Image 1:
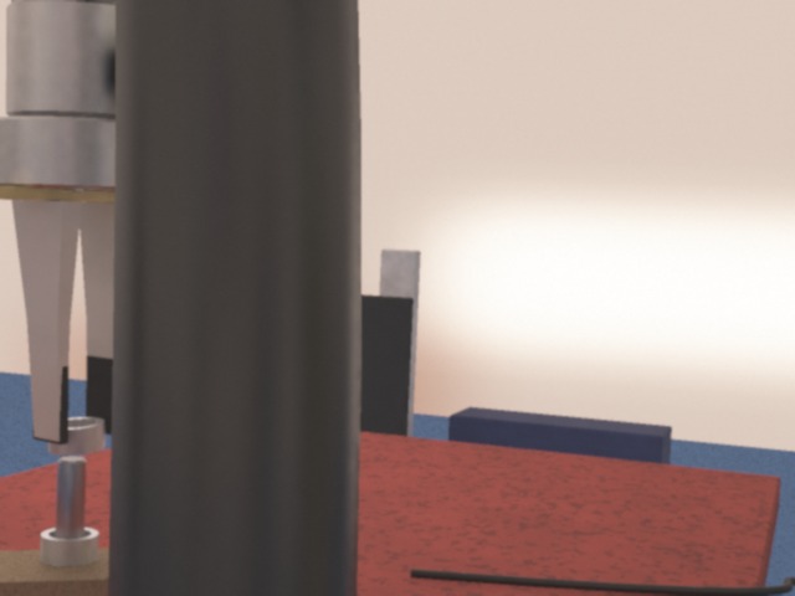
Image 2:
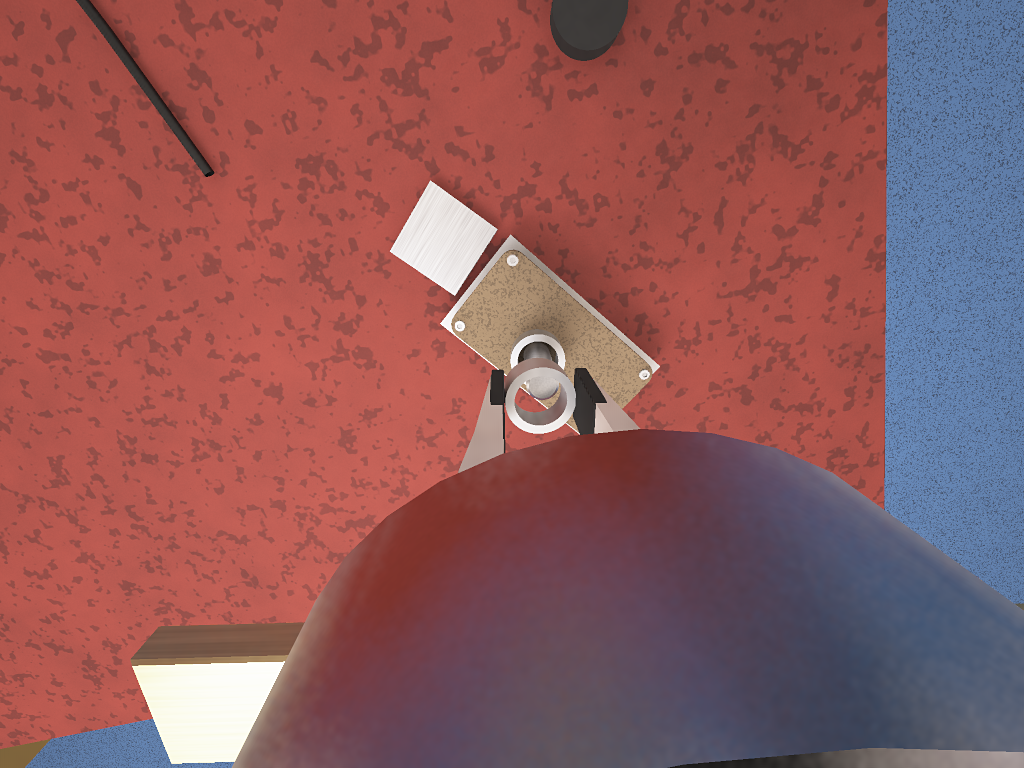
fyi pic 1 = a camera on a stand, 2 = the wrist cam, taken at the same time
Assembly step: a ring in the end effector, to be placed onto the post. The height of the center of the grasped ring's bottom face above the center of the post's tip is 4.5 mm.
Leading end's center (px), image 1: (77, 448)
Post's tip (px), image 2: (542, 385)
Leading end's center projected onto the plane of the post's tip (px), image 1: (77, 457)
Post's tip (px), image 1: (72, 458)
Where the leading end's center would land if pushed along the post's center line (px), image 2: (535, 385)
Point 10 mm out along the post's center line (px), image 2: (544, 393)
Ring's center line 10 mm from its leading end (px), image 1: (76, 429)
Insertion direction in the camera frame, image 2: [0.01, -0.33, 0.95]
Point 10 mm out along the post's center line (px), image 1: (72, 438)
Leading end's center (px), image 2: (536, 389)
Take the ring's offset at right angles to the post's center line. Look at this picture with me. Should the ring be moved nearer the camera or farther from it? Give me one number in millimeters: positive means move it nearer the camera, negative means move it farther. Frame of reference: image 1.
+2 mm
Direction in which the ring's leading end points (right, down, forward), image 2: [-0.09, -0.35, 0.93]
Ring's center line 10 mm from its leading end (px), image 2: (539, 398)
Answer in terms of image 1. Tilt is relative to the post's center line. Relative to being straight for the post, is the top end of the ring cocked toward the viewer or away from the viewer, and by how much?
Toward the viewer, 2°
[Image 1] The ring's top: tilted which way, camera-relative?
Toward the camera.
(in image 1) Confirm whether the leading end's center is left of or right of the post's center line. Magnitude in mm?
Right, 2 mm
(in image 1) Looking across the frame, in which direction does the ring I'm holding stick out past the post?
To the right.
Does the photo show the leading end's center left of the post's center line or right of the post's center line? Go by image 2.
Left
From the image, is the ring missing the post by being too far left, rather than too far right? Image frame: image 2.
Yes
